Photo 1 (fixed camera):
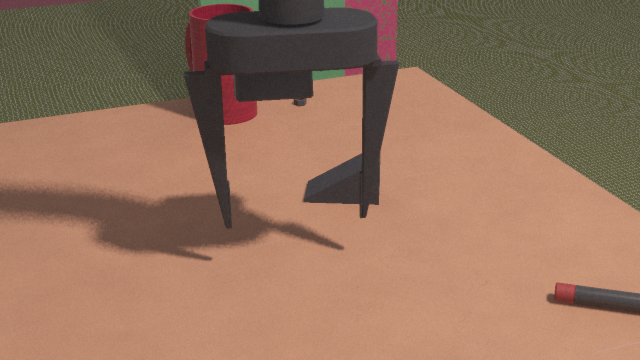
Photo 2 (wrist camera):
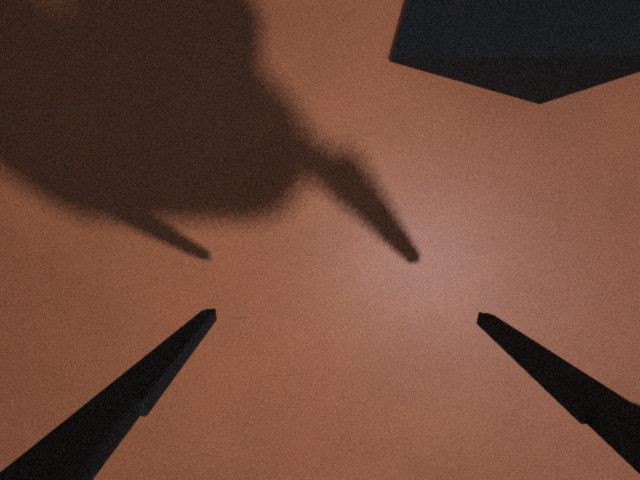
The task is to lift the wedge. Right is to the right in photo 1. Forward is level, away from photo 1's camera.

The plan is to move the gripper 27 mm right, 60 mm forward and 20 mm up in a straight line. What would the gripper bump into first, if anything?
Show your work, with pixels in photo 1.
Path of the gripper's tip: (296, 222) to (330, 165)
Height above the table: 33 mm to 54 mm
Nothing is in the way.
Answer: Nothing
